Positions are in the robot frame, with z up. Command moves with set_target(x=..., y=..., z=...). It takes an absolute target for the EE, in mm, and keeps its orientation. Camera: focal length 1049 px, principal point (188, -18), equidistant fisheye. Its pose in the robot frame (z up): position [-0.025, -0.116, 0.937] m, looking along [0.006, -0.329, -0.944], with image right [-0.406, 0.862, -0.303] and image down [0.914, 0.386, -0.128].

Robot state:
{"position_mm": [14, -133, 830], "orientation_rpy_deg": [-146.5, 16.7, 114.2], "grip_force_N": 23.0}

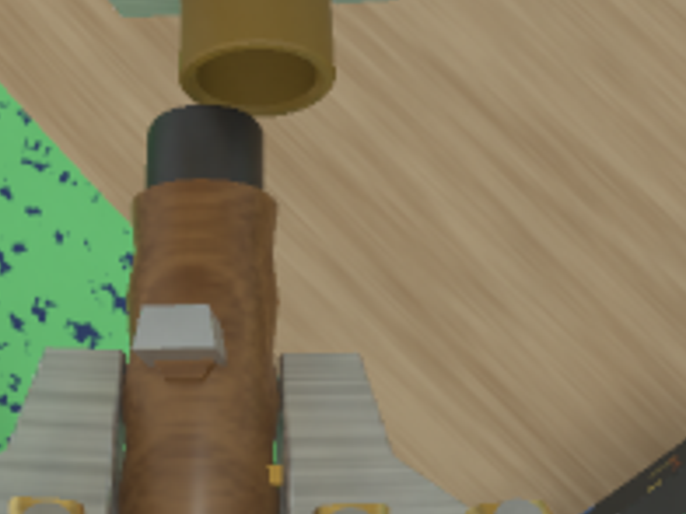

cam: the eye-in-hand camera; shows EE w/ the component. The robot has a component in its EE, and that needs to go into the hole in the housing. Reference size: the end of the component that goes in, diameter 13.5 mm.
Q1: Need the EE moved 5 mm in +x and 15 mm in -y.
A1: set_target(x=19, y=-148, z=830)
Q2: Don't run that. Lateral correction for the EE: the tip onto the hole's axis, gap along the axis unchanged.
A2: set_target(x=9, y=-128, z=832)
